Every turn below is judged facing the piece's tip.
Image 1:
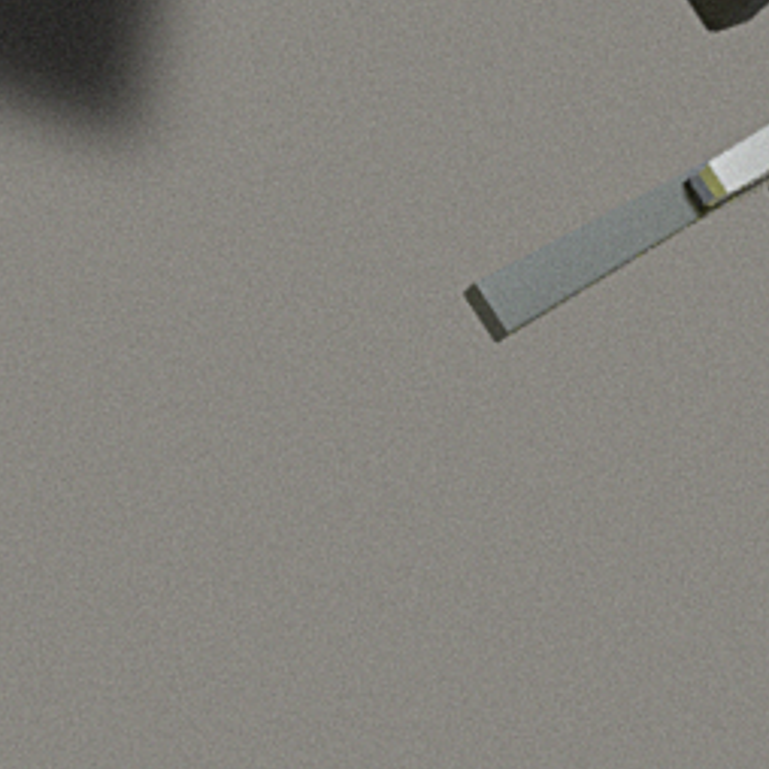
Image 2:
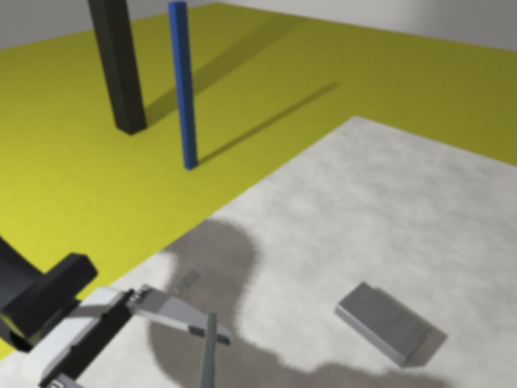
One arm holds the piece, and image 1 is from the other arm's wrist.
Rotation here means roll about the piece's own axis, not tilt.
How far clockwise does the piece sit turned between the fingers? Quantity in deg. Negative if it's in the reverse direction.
0.0
